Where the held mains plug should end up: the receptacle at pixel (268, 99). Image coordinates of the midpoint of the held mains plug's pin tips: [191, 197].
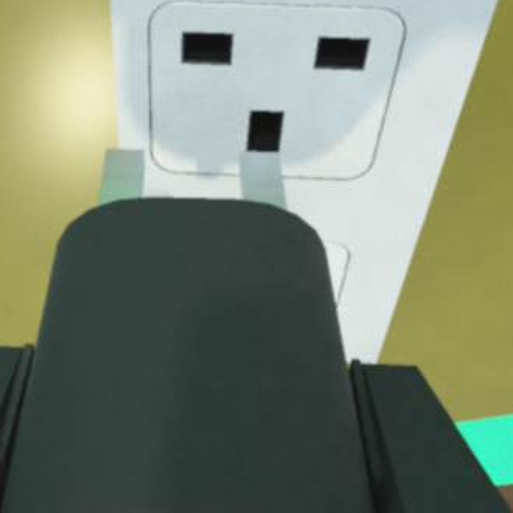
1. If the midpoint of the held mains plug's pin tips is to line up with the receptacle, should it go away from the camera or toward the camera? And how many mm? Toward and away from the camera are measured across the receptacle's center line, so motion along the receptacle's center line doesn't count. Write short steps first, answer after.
Tip at [191, 197], receptacle at [268, 99]
Gap along the axis ≈ 9.9 mm
Pushed straight in, it lands at [193, 160]
Its miss has a component of 60.5 px away from the camera
Scale that way ≈ 4.43 px/mm
Offset = 60.5 / 4.43 = 13.7 mm
Answer: toward, 13.7 mm
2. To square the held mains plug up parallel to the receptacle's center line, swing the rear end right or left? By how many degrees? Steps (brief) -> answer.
Tip at [191, 197]
50 mm back along its center line: [187, 501]
If it were straight, that would be at [175, 492]
The difference has a component of 10.0 px right
At about 8.5 px/mm, that's 10.0 / 8.5 = 1.2 mm
Its rear end leans asin(1.2 / 50) = 1° that way, so its tip points left
Answer: left, 1 degree
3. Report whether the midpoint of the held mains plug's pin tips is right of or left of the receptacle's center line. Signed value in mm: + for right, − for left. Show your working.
Tip at [191, 197], receptacle at [268, 99]
Gap along the axis ≈ 9.9 mm
Pushed straight in, it lands at [193, 160]
Its miss has a component of 76.2 px left
Scale that way ≈ 5.59 px/mm
Offset = 76.2 / 5.59 = 13.6 mm
Answer: -13.6
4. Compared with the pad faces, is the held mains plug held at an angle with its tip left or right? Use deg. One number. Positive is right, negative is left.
-2
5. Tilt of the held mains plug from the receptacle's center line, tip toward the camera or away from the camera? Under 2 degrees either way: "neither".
toward
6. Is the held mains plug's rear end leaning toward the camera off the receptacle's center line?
no
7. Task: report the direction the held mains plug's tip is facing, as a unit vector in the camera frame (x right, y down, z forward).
[0.02, -0.66, 0.75]
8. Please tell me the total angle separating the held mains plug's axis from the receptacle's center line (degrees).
3 degrees
